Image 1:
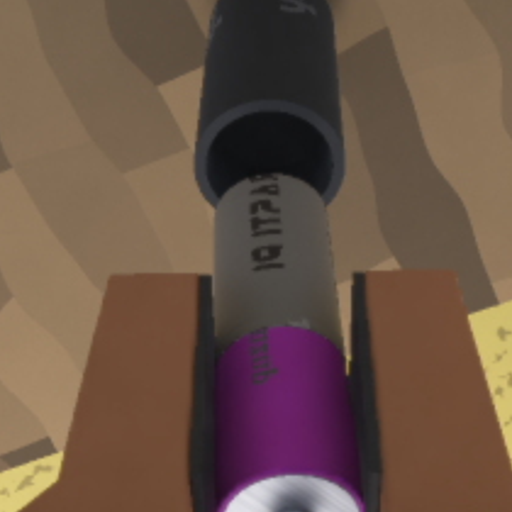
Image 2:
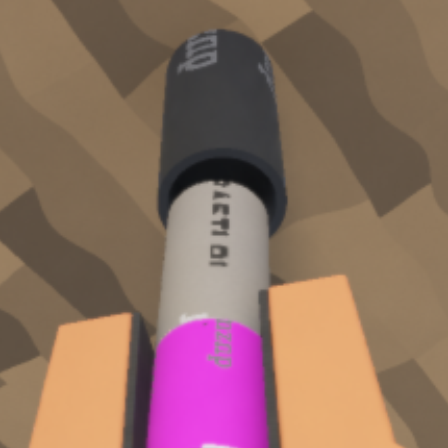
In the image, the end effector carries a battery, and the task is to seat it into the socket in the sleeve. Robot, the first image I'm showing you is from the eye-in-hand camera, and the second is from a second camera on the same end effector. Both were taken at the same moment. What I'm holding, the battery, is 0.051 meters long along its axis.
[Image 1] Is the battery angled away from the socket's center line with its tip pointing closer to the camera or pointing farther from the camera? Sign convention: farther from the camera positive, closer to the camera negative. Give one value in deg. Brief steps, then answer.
If it were straight, the battery would be seen about 34° from end-on
It's seen about 34° from end-on
Its back end leans 34 - 34 = 0°
Answer: 0

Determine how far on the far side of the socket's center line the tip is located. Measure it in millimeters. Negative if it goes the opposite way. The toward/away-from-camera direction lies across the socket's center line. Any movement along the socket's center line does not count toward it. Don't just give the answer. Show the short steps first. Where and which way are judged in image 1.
Image 1: tip at (270, 220), socket at (269, 166)
Image 2: tip at (218, 221), socket at (222, 203)
Let g be the gap along the axis, d the offset away from image 1's camera, and s the offset to the right in image 1
s ≈ 0.2 mm
In image 1 it looks 6.8 mm out along the axis: 0.53 g + 0.85 d = 6.8
In image 2 it looks 2.5 mm out along the axis: 0.56 g - 0.82 d + 0.14 s = 2.5
Solving: g = 8.4 mm, d = 2.7 mm
Answer: 2.7

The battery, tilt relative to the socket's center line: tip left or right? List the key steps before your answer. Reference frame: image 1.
Tip at (270, 220)
30 mm back along its center line: (280, 381)
If it were straight, that would be at (270, 381)
The difference has a component of 10.0 px right
At about 9.45 px/mm, that's 10.0 / 9.45 = 1.1 mm
Its back end leans asin(1.1 / 30) = 2° that way, so its tip points left
Answer: left
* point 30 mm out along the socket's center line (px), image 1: (268, 311)
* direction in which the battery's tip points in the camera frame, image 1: [-0.14, -0.64, 0.75]
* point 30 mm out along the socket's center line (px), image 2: (226, 335)
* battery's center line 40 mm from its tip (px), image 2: (211, 425)
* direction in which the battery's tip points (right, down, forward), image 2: [-0.07, -0.68, 0.73]
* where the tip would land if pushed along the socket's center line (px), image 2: (217, 189)
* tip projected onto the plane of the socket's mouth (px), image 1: (270, 184)

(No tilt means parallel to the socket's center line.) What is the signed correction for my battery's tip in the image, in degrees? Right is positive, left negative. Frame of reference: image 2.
-2°

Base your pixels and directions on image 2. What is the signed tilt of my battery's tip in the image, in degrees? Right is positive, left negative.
2°
